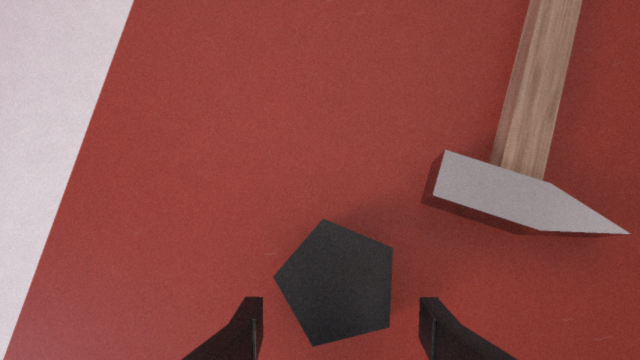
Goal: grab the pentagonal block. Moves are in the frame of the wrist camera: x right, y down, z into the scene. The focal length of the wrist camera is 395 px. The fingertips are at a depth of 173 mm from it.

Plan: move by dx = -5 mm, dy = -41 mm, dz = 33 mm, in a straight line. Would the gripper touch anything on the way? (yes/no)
no
